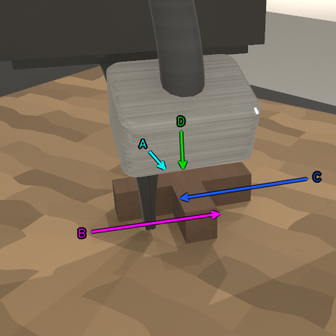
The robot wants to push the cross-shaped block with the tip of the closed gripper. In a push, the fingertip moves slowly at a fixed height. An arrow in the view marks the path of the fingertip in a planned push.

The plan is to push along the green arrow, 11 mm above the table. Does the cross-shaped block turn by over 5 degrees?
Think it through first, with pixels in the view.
The push goes from (181, 131) to (182, 167).
In the view, it goes mostly down.
The center of mass is at (183, 190).
The push's line passes through the center of mass.
Pushing down, through the center of mass, slides it with almost no turn.
Answer: No.
